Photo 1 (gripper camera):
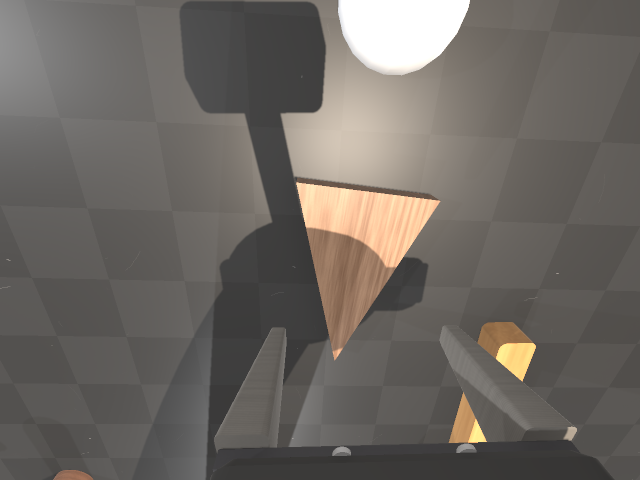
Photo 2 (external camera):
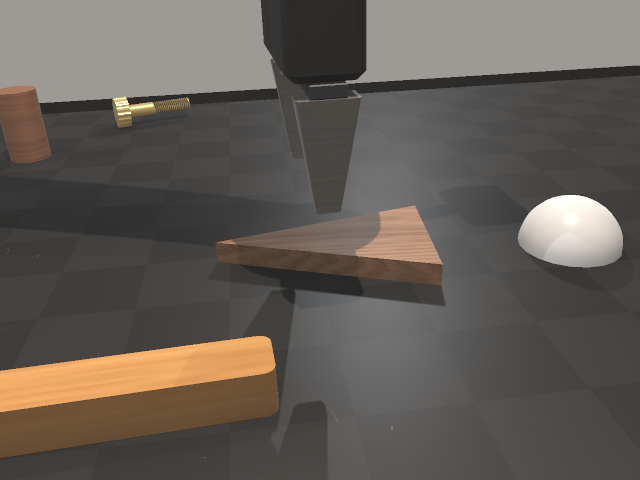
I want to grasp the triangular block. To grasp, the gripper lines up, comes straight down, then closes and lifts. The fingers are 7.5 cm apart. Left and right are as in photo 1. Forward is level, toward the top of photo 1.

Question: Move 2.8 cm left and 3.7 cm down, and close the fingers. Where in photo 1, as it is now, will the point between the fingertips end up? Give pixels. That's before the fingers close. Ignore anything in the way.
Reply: (307, 291)

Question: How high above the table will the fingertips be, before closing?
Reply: 0.9 cm

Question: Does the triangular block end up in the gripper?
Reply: No

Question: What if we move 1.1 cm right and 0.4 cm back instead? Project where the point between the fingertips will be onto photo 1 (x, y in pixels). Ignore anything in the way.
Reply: (386, 339)

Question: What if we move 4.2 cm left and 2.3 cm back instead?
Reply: (280, 371)

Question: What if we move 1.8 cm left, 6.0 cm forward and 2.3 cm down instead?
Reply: (326, 200)

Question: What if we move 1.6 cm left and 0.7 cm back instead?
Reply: (331, 345)

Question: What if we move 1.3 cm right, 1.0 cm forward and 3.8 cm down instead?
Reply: (376, 275)

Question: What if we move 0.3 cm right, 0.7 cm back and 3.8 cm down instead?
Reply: (357, 298)

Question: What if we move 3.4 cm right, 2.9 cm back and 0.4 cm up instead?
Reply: (427, 383)

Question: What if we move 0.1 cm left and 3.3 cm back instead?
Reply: (357, 383)
